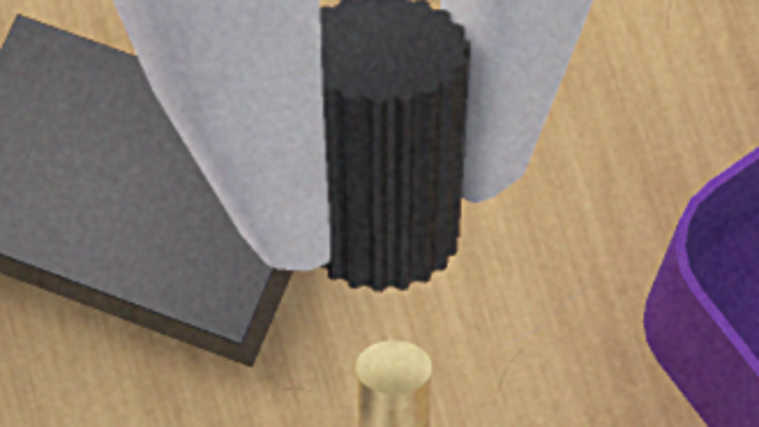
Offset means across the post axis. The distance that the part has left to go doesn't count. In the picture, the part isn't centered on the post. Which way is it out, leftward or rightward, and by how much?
Leftward, 1 mm
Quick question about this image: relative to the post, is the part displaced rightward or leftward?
It's displaced leftward.
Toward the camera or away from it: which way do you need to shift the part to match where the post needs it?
Toward
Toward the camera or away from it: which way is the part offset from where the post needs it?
Away
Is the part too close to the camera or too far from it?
Too far
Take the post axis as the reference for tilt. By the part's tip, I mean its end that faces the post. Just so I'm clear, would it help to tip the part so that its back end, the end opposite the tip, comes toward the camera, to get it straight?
No
